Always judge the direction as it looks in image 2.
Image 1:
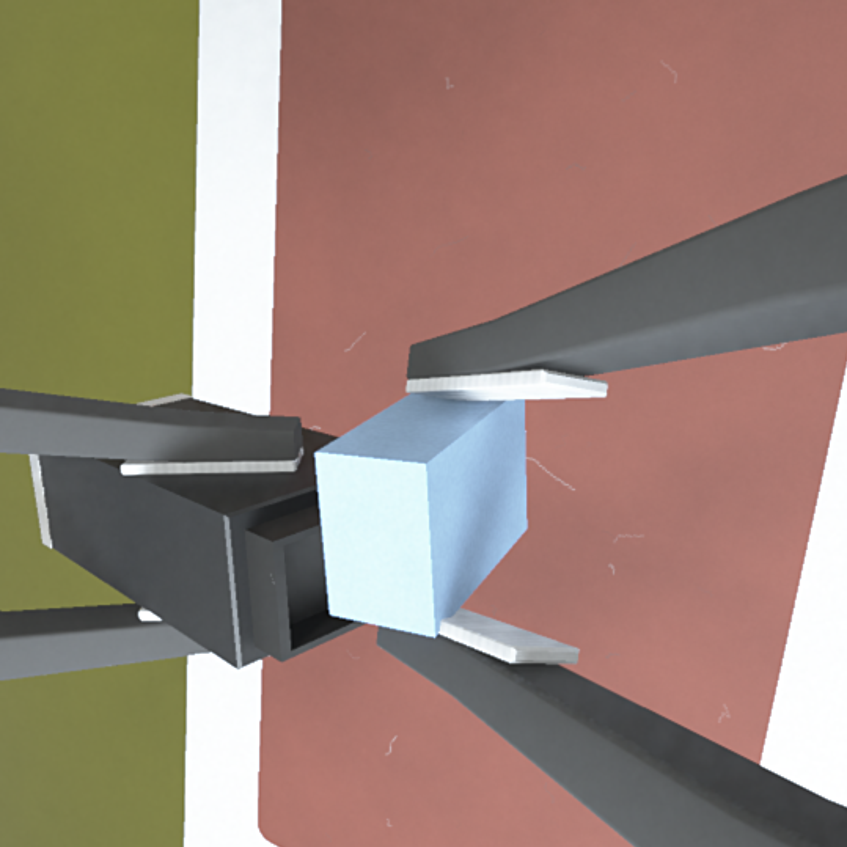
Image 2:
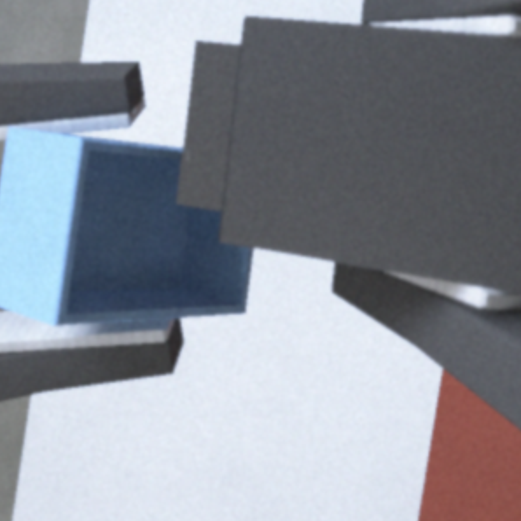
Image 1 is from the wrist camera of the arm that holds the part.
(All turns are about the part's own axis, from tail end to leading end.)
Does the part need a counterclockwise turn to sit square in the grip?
Yes

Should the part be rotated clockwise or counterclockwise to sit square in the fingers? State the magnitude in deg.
Counterclockwise, 22°
